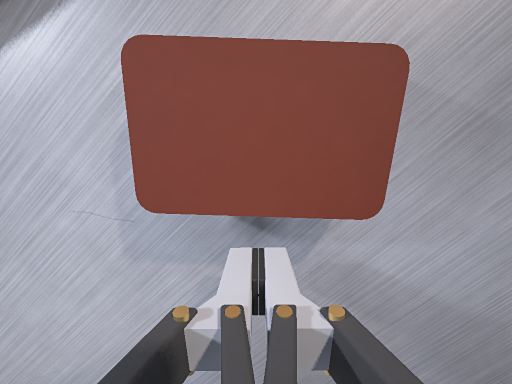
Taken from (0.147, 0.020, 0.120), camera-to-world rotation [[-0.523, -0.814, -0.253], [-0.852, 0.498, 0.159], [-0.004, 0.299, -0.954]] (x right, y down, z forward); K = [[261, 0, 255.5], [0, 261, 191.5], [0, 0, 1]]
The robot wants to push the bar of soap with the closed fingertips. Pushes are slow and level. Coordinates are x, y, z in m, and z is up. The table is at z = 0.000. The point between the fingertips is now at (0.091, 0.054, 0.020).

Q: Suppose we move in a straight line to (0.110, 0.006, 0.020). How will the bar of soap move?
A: It slides, and turns counterclockwise by about 25° (seen from above).
